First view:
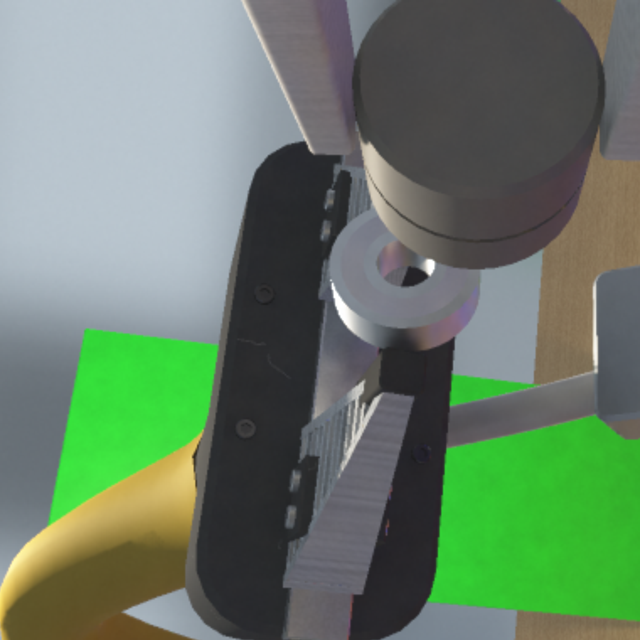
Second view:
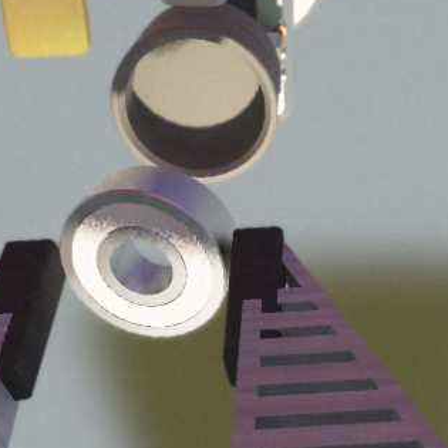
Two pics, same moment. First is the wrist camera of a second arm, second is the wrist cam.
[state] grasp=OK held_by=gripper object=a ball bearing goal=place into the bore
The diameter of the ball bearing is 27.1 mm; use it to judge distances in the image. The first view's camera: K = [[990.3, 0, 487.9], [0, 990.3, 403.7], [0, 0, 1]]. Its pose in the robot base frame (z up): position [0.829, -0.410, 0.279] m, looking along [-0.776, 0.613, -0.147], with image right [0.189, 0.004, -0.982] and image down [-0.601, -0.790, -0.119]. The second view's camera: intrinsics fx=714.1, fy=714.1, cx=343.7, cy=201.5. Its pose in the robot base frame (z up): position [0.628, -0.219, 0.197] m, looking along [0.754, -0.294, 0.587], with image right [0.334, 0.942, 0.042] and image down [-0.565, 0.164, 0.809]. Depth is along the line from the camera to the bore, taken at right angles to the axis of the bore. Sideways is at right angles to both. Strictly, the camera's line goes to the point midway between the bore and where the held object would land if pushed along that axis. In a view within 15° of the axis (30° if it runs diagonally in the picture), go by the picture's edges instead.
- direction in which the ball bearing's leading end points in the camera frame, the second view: [0.14, -0.46, 0.88]
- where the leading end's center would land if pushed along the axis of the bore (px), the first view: (396,183)
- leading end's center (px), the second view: (161,239)

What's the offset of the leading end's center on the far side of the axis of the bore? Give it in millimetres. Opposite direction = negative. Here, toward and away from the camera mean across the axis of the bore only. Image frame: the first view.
-2.0

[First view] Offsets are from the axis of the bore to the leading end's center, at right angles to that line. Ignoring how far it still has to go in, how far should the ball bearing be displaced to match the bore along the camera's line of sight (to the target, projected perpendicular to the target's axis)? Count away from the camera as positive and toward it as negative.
+2.0 mm
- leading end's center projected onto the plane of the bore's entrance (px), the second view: (186,163)
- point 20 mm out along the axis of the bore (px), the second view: (180,150)
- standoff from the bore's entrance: 29.9 mm
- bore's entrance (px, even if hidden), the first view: (475,169)
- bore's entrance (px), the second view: (195,109)

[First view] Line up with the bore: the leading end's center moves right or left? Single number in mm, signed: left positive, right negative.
-11.8

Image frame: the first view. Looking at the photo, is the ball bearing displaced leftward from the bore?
Yes
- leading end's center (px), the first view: (405,262)

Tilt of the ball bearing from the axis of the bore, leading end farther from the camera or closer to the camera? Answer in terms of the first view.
farther

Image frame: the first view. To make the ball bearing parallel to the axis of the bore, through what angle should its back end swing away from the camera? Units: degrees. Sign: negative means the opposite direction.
+11
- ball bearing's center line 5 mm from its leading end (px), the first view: (406,278)
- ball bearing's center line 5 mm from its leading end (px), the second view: (150,255)
